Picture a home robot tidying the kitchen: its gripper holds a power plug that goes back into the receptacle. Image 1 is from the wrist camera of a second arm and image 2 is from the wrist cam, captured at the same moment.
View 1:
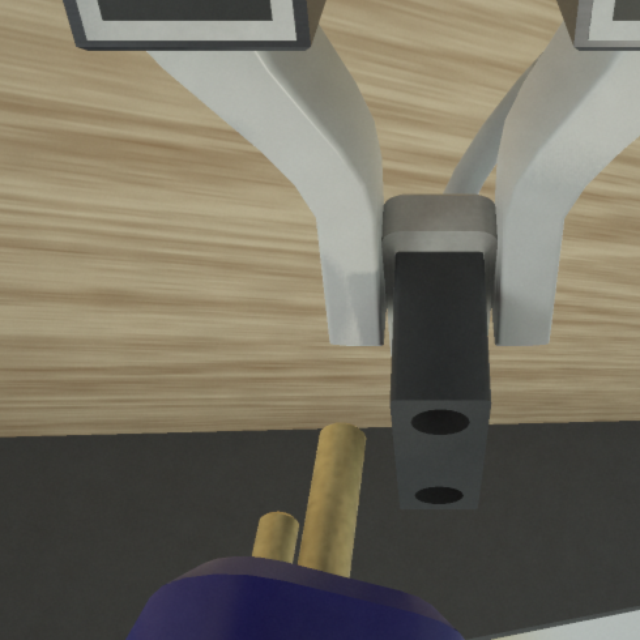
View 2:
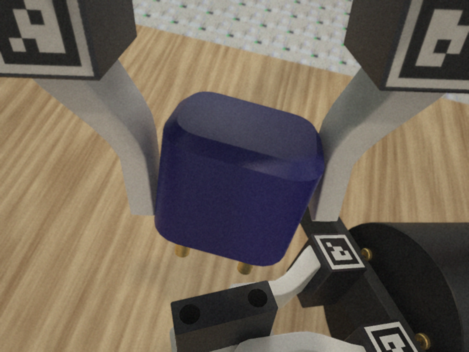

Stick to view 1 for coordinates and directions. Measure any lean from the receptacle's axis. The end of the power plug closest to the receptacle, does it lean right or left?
It leans right.
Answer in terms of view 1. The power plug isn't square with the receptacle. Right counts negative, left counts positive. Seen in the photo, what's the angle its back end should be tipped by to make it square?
-3°
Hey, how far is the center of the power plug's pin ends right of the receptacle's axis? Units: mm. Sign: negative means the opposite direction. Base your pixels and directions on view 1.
-13.3
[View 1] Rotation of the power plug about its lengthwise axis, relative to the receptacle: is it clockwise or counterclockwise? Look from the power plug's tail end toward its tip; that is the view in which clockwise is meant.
Clockwise
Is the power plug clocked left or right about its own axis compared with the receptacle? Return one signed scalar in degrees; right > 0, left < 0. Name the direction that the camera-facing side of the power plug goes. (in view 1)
26
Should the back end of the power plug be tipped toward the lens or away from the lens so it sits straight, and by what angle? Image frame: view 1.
Away from the lens, 9°
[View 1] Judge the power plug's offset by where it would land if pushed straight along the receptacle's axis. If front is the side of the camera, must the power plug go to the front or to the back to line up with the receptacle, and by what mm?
To the front, 1.2 mm.
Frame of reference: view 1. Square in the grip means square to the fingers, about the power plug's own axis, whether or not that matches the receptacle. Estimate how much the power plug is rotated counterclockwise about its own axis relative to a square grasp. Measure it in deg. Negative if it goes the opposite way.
-9
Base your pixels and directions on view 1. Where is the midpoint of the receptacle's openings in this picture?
(439, 462)
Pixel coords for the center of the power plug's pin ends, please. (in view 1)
(309, 479)
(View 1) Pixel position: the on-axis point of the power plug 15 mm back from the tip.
(282, 630)
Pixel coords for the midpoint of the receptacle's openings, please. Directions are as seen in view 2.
(224, 305)
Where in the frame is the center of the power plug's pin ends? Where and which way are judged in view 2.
(212, 261)
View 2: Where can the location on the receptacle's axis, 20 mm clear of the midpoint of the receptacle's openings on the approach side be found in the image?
(227, 264)
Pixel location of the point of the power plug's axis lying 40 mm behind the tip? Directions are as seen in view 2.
(243, 150)
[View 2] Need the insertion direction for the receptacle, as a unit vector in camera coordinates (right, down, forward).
[-0.06, 0.73, 0.68]
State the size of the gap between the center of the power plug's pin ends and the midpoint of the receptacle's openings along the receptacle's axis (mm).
1.7 mm
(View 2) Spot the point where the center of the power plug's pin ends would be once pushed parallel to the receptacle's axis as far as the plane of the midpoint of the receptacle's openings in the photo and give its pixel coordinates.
(212, 264)
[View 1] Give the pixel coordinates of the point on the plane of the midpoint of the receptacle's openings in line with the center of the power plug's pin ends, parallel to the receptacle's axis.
(311, 463)
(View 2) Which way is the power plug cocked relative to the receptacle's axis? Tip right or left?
Left
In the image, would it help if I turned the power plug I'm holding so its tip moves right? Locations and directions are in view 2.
Yes
